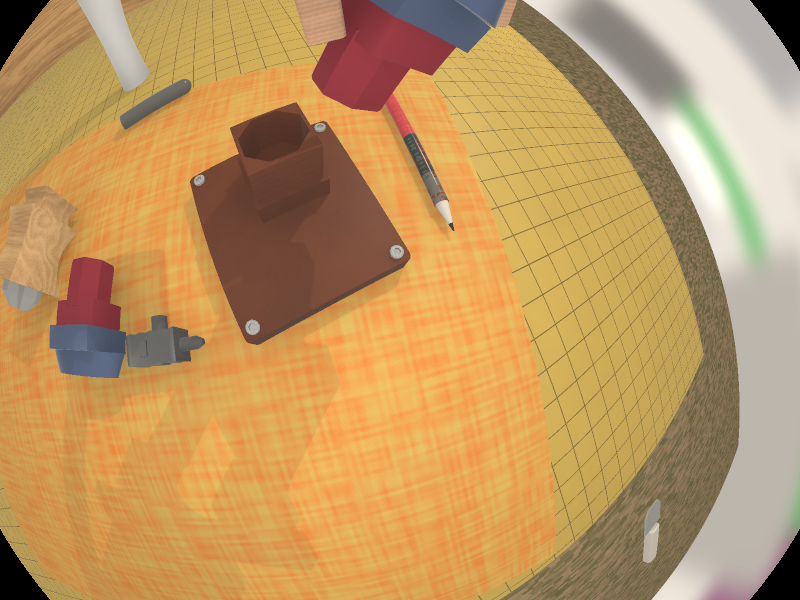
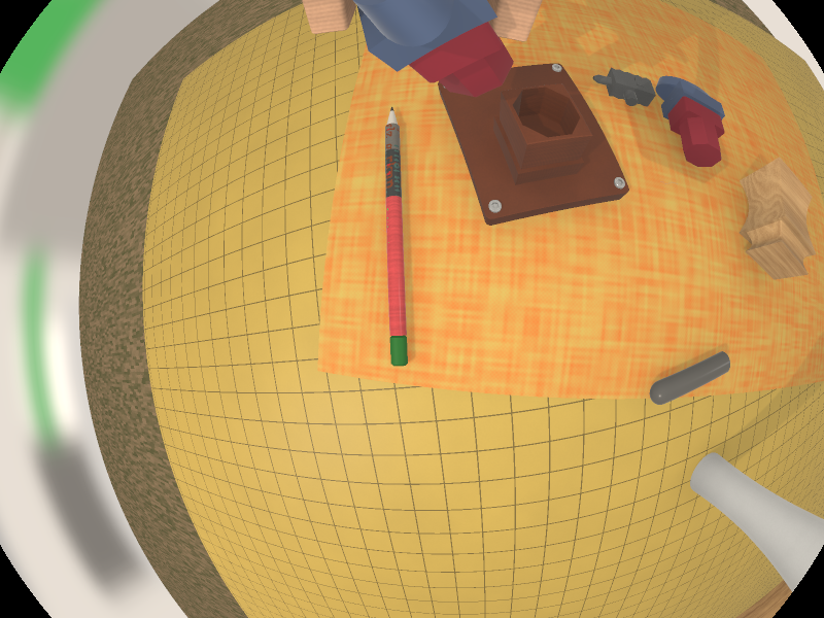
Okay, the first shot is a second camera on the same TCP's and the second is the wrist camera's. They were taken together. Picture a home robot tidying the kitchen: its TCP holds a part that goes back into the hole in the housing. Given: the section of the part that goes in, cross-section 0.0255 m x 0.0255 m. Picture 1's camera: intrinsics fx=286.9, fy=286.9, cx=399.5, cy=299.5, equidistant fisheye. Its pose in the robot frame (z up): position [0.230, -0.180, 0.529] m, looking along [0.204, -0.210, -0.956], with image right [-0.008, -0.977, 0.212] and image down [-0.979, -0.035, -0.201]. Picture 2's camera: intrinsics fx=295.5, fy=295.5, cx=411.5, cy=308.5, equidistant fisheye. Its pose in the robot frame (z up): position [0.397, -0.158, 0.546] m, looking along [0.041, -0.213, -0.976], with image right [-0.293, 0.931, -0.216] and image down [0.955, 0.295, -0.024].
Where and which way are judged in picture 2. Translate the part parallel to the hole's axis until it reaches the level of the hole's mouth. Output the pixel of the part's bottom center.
(479, 101)
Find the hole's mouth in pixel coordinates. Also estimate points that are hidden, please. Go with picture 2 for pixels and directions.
(547, 110)
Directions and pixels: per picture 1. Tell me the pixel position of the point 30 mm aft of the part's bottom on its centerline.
(396, 16)
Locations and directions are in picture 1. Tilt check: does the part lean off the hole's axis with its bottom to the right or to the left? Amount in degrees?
Left, 22°
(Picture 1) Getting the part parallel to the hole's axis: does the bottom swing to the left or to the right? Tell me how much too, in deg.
Right, 22°
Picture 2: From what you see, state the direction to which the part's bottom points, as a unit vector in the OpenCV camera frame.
[0.58, -0.08, 0.81]
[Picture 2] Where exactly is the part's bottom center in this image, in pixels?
(477, 68)
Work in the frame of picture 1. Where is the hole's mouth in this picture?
(273, 134)
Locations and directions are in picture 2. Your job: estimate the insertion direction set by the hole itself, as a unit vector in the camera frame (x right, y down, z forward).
[0.22, 0.02, 0.98]
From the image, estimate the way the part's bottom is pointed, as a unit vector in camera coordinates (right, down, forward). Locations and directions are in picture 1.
[-0.53, 0.38, 0.76]
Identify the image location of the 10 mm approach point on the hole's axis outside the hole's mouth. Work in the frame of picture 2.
(551, 95)
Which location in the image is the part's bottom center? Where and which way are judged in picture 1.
(349, 90)
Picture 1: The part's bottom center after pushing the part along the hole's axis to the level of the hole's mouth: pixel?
(345, 128)
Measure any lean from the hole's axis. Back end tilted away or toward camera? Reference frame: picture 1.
away
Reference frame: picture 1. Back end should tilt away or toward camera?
toward
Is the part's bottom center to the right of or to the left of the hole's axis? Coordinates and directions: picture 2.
Left
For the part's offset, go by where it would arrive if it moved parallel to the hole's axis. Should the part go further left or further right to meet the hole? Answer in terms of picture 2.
right
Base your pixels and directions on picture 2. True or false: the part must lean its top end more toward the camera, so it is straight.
False
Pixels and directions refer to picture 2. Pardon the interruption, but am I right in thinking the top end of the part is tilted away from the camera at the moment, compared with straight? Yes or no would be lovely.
No
